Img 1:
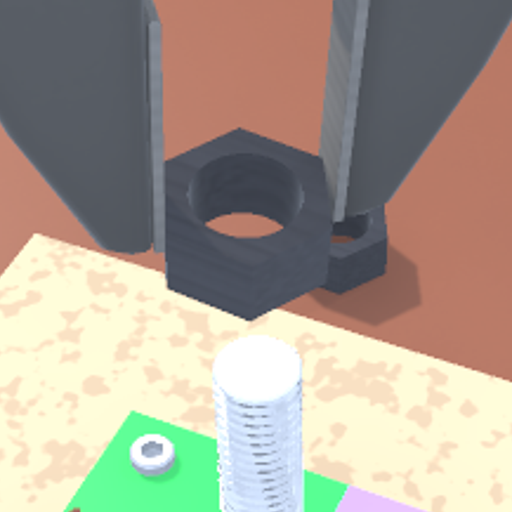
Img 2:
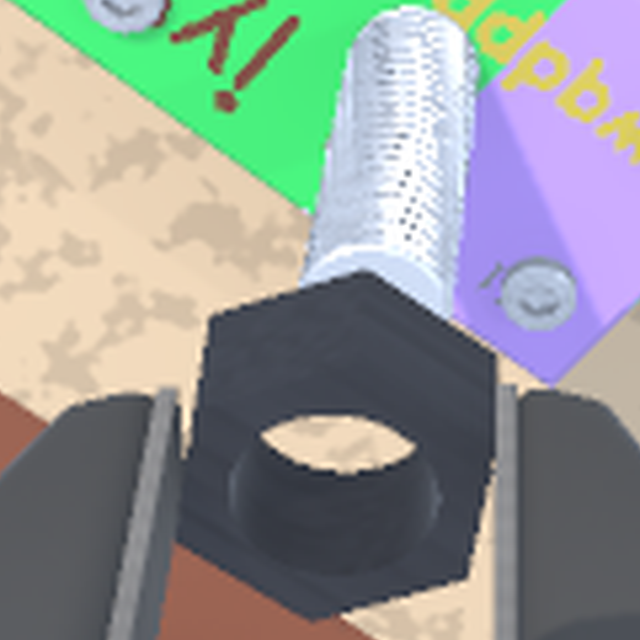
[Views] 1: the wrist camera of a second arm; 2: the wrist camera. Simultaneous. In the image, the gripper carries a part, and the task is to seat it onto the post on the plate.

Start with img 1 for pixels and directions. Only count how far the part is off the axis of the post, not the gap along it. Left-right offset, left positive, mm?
0.8 mm

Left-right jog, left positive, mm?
-0.8 mm

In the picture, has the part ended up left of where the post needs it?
Yes

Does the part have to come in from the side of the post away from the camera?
Yes

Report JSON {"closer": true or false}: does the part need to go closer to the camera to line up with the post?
{"closer": true}

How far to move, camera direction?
2.4 mm toward the camera.

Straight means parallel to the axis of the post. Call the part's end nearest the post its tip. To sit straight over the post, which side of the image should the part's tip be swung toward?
Right

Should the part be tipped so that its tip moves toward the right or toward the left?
Its tip should move toward the right.

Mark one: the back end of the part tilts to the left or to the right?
right

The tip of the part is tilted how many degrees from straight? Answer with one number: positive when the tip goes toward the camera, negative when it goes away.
-5°
